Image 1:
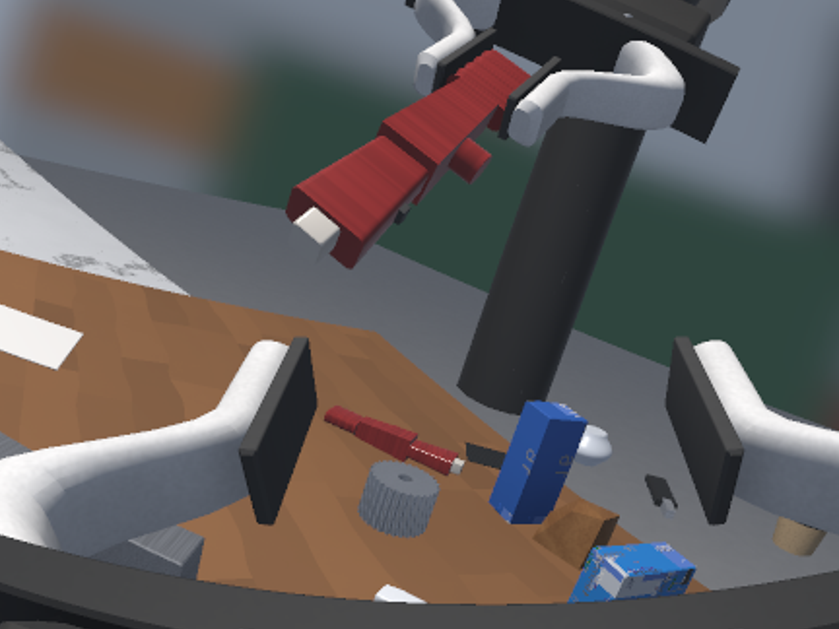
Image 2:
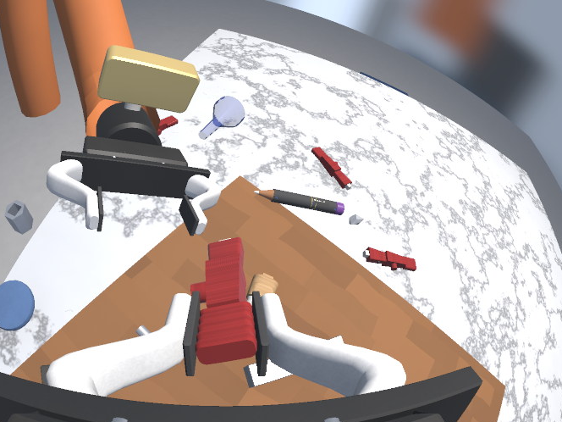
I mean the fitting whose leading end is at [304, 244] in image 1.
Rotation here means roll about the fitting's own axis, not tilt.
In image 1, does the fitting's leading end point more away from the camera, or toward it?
toward

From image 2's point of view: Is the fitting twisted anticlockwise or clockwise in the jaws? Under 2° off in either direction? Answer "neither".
anticlockwise

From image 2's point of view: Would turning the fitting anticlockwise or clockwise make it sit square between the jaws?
clockwise

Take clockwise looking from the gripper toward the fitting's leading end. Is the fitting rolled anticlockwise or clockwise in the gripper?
anticlockwise
